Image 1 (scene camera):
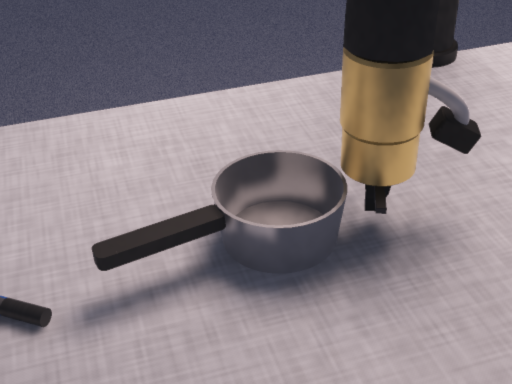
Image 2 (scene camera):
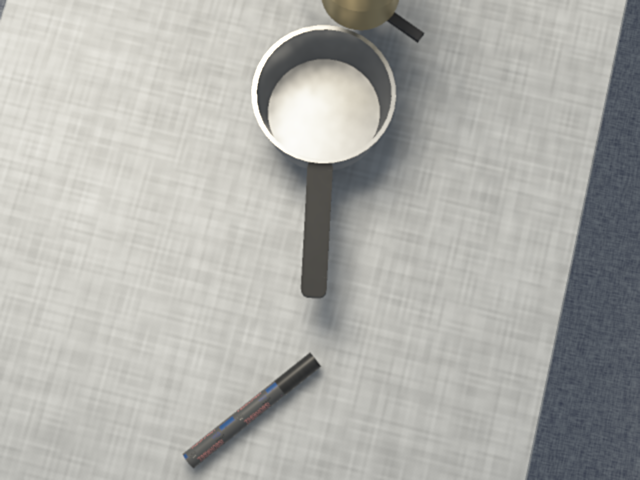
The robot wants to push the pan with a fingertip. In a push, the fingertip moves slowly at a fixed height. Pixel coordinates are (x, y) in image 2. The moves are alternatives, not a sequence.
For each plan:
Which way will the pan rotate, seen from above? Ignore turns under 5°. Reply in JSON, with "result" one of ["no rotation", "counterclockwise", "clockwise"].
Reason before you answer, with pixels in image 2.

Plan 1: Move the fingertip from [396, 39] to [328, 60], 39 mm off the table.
Center of mass: [323, 114]
Looking along the push, its line passes 41 mm right of the center of mass.
Pushing on the right turns it counterclockwise.
Answer: {"result": "counterclockwise"}

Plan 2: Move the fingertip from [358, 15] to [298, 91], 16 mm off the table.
Center of mass: [323, 114]
Looking along the push, its line passes 33 mm right of the center of mass.
Pushing on the right turns it counterclockwise.
Answer: {"result": "counterclockwise"}
